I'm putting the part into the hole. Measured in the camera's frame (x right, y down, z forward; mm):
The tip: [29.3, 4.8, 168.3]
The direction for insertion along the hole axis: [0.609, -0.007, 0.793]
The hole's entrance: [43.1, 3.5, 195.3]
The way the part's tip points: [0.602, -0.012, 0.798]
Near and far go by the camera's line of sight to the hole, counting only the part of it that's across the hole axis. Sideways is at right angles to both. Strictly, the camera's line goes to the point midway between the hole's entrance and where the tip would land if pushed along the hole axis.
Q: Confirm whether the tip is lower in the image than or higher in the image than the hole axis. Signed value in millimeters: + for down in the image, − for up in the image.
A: 1.4

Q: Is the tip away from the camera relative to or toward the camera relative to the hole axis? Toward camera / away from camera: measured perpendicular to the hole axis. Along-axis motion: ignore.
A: Toward

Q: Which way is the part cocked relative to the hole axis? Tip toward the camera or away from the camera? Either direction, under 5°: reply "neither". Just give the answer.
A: neither
